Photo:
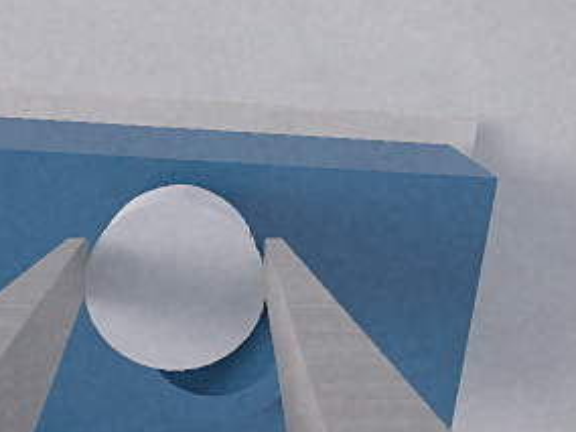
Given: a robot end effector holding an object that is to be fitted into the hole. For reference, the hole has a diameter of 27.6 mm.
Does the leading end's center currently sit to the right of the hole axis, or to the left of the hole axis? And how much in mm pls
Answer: left, 6.8 mm
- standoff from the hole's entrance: 1.9 mm
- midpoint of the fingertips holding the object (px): [176, 259]

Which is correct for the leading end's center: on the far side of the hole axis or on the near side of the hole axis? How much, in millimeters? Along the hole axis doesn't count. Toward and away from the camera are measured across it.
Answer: near side, 22.6 mm
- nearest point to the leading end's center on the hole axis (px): [215, 342]
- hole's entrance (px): [214, 337]
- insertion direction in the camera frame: [-0.05, -0.27, 0.96]

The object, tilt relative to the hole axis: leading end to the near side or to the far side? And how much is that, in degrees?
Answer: far side, 3 deg
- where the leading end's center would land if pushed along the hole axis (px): [182, 233]
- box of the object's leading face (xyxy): [127, 184, 236, 287]
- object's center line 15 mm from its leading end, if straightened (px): [179, 271]
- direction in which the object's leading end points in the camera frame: [-0.05, -0.22, 0.97]
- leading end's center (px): [182, 237]
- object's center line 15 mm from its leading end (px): [178, 267]
